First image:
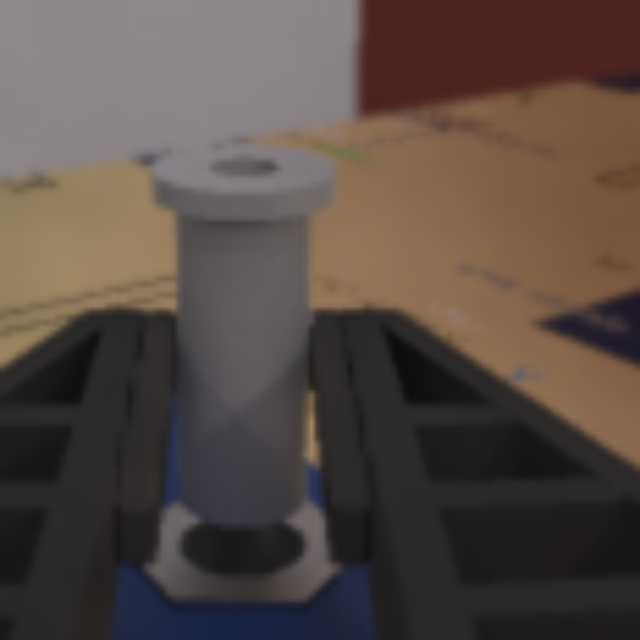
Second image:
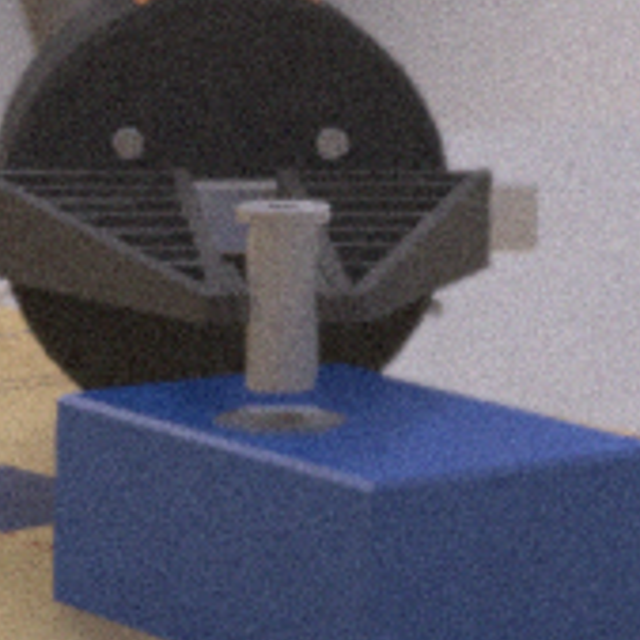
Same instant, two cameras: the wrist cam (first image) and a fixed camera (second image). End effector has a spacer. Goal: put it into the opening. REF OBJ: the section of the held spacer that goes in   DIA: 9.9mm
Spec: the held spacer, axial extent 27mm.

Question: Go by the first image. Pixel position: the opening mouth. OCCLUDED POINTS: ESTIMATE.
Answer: (242,544)

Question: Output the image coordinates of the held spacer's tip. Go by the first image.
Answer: (242,496)

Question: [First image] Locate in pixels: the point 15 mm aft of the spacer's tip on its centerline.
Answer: (243,317)

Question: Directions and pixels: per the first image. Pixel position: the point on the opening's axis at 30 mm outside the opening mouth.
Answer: (241,179)

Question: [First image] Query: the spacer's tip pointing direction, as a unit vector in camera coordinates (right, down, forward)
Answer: [0.00, 0.98, 0.22]

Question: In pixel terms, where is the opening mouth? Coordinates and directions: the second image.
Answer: (280,416)

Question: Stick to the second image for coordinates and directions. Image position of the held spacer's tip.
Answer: (281,386)

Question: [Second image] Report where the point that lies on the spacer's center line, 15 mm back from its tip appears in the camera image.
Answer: (282,284)

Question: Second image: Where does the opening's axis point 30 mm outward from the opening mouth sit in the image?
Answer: (284,212)

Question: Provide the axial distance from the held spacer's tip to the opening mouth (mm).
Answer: 4.4

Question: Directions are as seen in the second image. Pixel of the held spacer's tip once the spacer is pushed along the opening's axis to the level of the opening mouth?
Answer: (280,416)

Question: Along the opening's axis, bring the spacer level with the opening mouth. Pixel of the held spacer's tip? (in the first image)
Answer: (242,544)

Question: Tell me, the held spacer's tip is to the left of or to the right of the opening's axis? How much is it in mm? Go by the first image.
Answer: 0.0 mm
